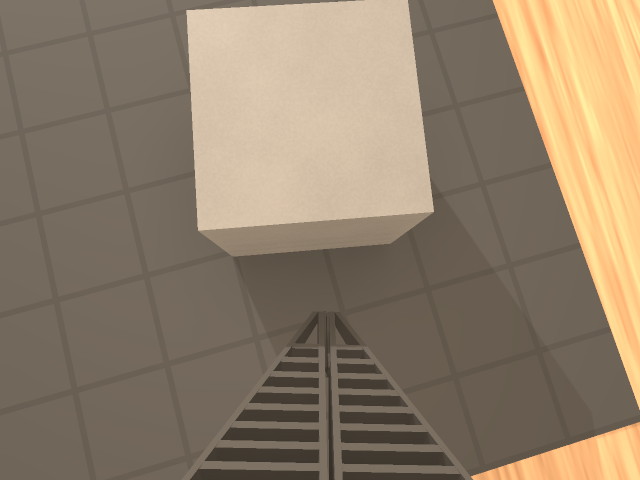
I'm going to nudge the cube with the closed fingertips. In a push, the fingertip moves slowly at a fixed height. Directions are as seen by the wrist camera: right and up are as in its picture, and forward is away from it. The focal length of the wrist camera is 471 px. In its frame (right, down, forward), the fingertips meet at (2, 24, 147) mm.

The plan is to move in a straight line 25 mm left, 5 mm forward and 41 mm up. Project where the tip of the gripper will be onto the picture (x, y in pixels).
(248, 188)

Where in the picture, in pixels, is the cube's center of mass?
(306, 147)

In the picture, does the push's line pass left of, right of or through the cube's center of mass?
Left of it

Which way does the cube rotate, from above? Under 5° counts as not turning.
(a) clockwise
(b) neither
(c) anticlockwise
a

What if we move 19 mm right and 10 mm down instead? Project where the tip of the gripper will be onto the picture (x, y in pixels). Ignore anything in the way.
(387, 348)

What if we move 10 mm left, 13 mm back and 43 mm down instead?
(290, 476)

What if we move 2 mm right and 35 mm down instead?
(333, 427)

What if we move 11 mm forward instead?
(326, 311)

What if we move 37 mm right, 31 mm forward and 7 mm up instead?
(422, 284)
